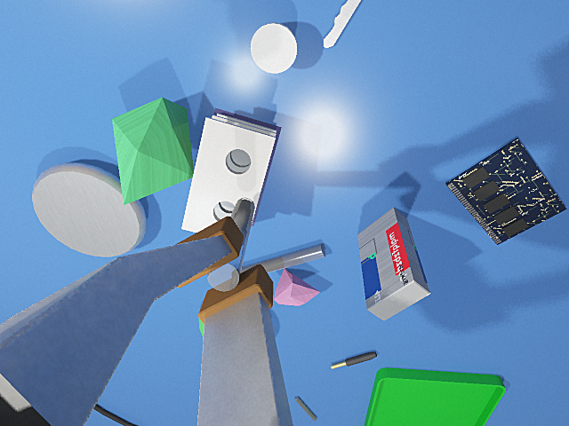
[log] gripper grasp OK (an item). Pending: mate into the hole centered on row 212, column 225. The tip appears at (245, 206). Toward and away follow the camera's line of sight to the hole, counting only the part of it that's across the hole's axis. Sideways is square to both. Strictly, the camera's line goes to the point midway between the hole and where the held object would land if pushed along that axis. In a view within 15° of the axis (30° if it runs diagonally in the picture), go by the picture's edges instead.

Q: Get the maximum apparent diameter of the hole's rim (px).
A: 25
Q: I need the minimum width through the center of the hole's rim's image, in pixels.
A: 23
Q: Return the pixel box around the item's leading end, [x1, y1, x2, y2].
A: [236, 198, 254, 214]
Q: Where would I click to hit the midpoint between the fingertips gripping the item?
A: (224, 265)
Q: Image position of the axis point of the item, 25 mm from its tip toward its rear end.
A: (240, 221)
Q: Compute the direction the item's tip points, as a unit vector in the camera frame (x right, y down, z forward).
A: [-0.01, -0.31, 0.95]
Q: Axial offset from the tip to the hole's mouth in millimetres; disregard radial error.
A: 11.5 mm
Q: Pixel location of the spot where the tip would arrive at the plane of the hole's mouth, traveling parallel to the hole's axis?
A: (247, 200)
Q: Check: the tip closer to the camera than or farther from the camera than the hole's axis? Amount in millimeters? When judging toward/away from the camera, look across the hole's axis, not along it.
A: 11.7 mm closer
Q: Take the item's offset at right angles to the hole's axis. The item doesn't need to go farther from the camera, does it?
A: Yes, it does.
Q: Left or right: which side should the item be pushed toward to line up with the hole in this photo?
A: left
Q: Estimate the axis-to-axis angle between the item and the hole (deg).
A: 0.0
